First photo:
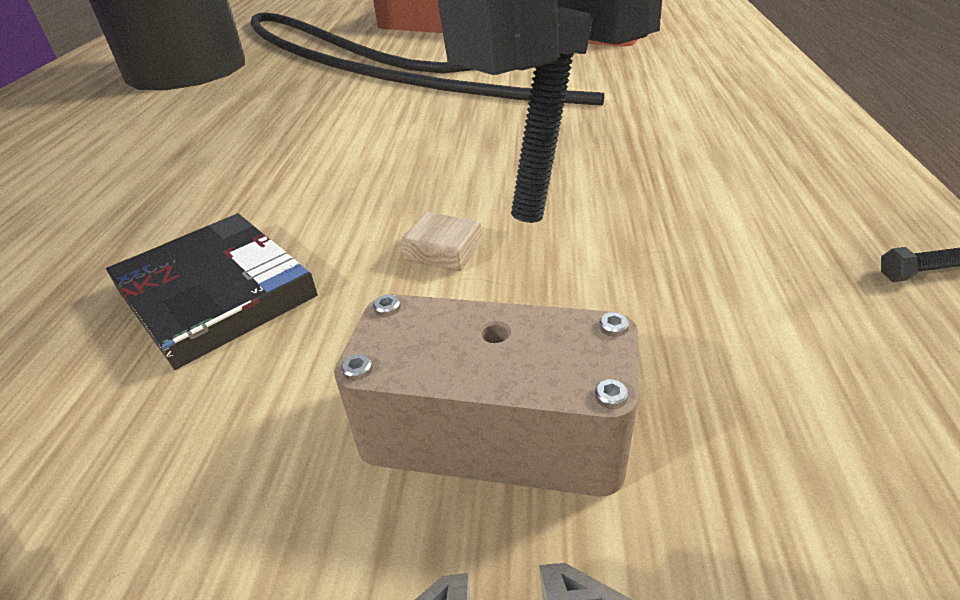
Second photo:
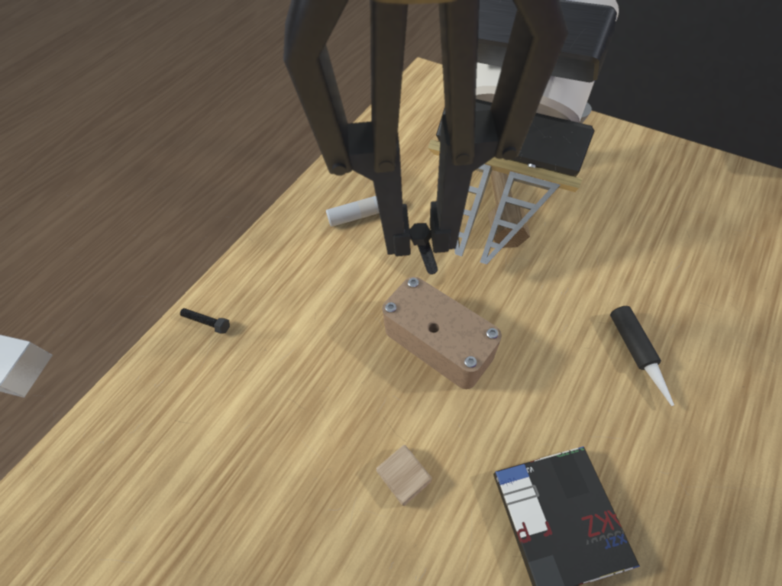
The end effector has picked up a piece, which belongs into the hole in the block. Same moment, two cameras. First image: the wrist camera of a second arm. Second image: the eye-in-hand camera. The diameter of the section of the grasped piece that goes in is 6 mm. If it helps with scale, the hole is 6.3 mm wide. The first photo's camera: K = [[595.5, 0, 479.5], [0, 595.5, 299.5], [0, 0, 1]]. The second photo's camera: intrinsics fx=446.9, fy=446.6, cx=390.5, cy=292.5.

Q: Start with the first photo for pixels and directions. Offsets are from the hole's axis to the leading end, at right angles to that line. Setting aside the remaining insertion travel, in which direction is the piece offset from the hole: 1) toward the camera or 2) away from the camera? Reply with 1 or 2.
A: 1
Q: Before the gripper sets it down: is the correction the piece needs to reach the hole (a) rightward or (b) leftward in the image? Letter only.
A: b
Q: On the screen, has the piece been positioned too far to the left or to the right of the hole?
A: It has been positioned too far to the right.
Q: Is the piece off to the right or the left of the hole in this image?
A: The right
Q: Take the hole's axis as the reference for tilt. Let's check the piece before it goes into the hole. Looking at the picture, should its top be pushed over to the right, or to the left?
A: Left
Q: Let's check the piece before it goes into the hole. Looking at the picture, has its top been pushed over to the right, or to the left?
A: Right
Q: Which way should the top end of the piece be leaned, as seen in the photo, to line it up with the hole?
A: Left
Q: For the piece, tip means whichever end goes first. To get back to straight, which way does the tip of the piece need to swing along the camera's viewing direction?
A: Away from the camera
